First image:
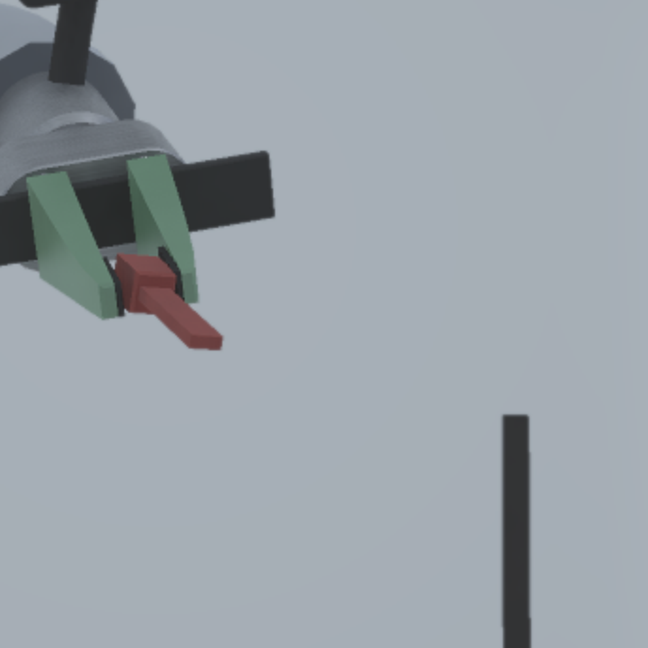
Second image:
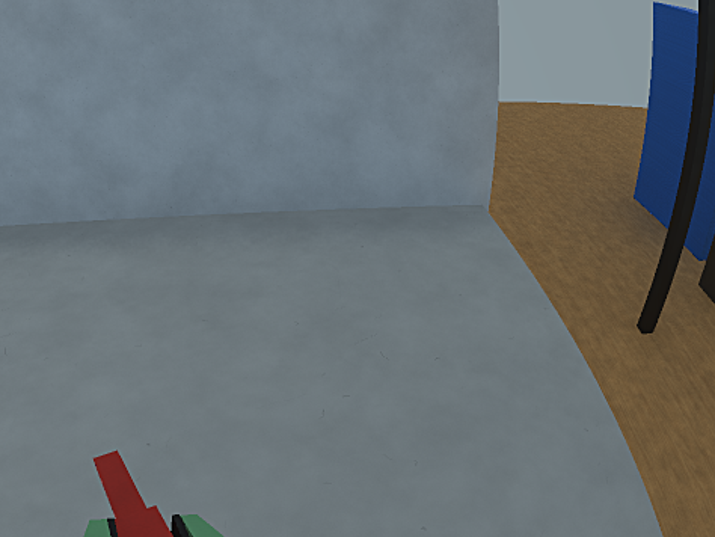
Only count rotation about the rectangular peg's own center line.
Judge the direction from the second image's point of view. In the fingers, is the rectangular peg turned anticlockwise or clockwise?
anticlockwise
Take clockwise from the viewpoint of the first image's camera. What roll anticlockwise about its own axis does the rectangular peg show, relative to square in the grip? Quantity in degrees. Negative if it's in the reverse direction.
-16
